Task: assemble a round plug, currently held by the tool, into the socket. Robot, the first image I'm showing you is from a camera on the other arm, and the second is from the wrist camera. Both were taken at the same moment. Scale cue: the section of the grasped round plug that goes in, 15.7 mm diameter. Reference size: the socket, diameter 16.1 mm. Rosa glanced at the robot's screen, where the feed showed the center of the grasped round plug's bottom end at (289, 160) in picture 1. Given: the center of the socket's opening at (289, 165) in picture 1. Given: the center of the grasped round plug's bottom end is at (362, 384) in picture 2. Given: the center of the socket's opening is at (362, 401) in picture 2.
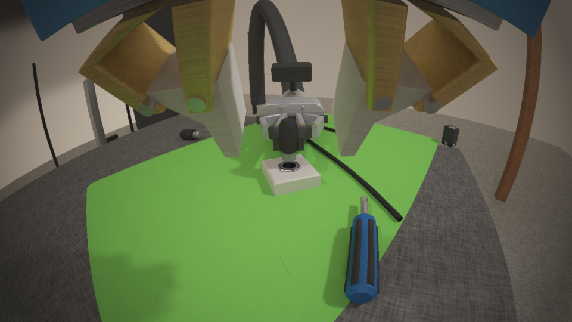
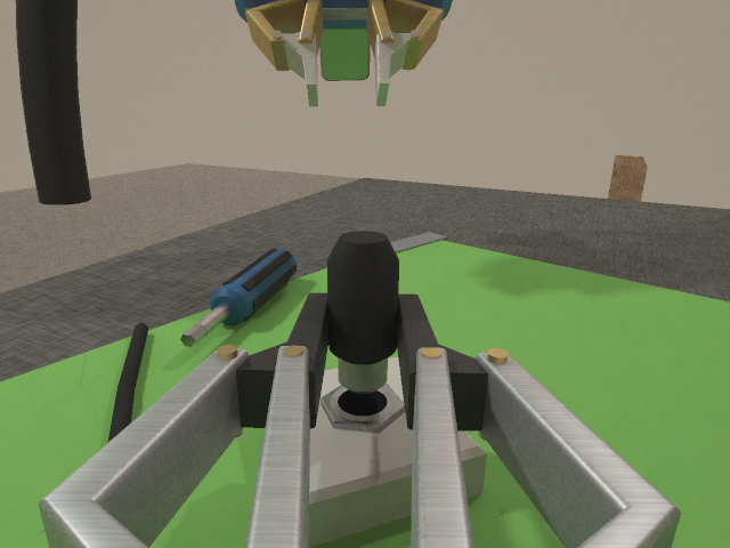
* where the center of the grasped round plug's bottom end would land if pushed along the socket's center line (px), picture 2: (362, 401)
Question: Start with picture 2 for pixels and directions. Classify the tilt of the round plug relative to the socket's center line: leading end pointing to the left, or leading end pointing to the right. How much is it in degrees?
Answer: 0 degrees
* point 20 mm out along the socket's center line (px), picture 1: (288, 149)
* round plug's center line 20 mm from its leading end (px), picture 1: (288, 144)
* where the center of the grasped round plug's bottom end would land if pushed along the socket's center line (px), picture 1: (289, 165)
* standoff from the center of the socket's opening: 0.0063 m
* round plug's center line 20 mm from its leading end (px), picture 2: (363, 328)
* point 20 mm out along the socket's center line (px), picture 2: (363, 346)
